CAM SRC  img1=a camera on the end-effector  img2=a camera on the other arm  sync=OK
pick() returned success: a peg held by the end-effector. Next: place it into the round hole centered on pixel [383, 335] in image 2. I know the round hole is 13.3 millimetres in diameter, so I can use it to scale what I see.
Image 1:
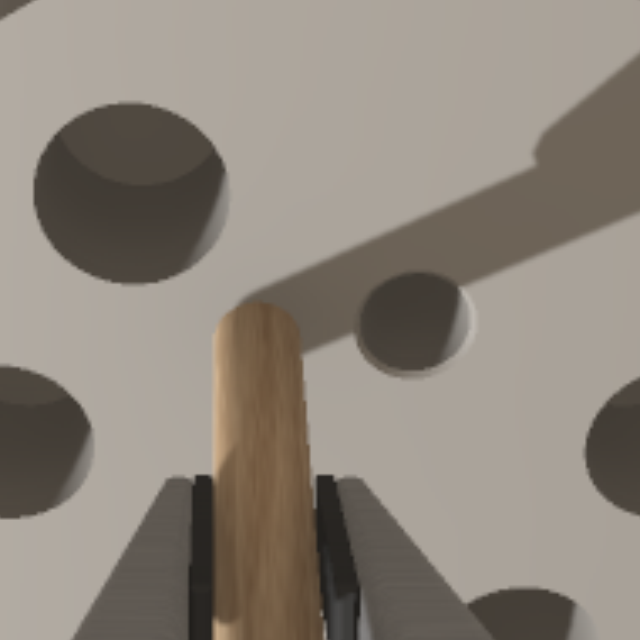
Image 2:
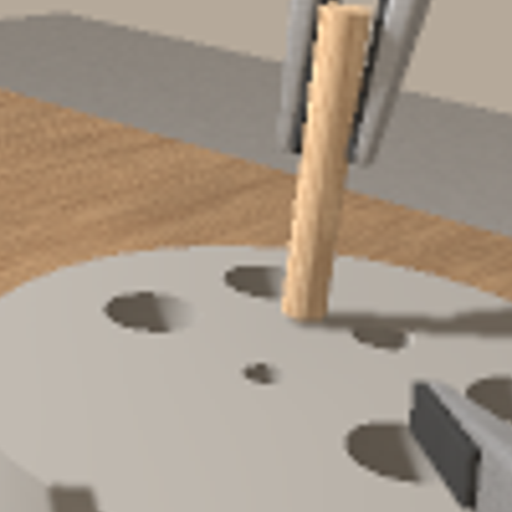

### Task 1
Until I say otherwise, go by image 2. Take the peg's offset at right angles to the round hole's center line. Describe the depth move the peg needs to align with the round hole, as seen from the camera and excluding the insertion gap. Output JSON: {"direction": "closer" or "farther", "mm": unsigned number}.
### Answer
{"direction": "closer", "mm": 3.1}
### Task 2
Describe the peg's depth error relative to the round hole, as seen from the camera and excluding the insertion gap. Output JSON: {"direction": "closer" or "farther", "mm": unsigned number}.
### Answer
{"direction": "farther", "mm": 3.1}
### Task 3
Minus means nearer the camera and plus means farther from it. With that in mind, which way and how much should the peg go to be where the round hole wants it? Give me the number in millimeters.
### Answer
-3.1 mm
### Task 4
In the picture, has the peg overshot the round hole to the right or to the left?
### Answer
It has overshot to the left.
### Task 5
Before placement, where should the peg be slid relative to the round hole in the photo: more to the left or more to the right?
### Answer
It should be slid more to the right.
